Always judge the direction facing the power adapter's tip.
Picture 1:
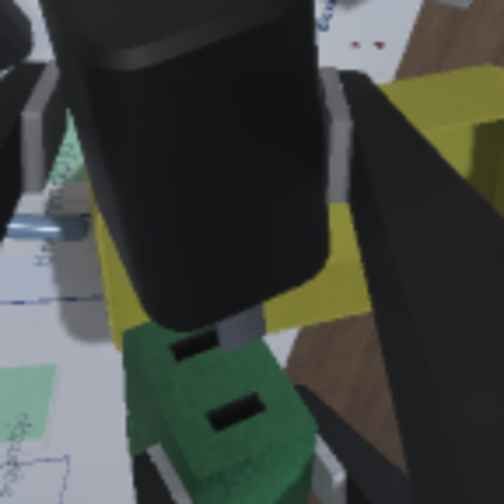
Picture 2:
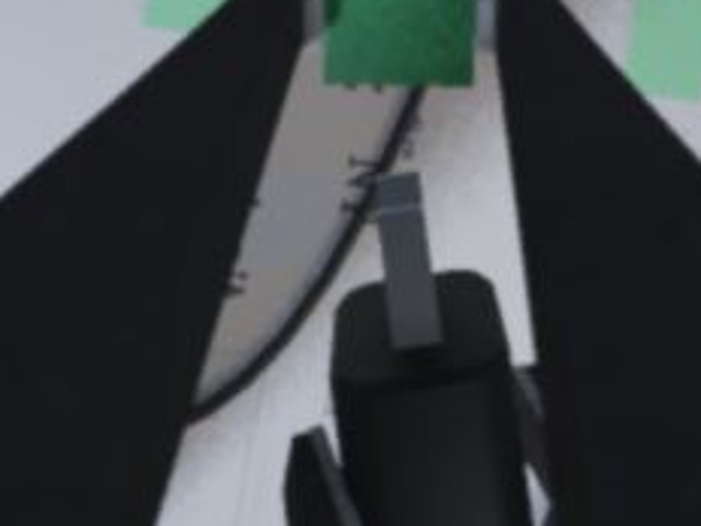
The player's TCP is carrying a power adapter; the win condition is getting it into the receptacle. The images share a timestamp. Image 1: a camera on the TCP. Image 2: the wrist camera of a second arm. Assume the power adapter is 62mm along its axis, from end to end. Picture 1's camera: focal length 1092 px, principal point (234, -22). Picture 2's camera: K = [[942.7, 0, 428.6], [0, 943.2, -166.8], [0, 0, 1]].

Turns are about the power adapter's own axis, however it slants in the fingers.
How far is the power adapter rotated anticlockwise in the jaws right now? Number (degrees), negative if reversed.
-24

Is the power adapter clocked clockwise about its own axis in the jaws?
yes
